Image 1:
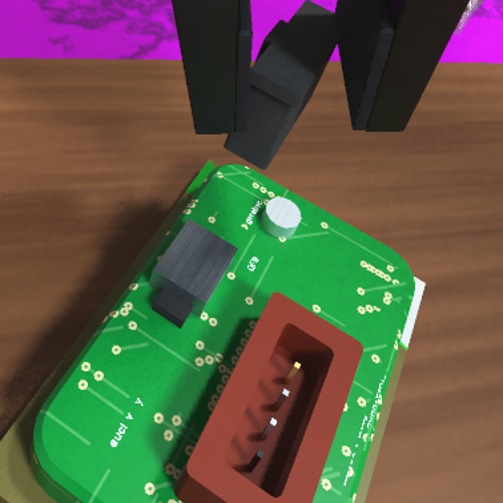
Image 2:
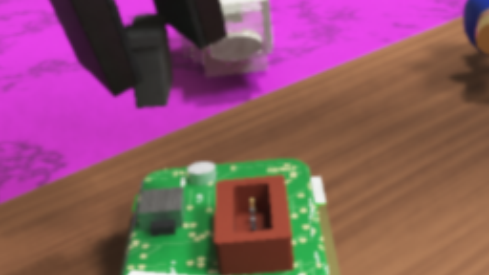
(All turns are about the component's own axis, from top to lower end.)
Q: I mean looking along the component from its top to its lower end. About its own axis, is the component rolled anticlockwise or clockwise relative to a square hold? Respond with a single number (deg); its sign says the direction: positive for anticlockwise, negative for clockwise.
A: -28
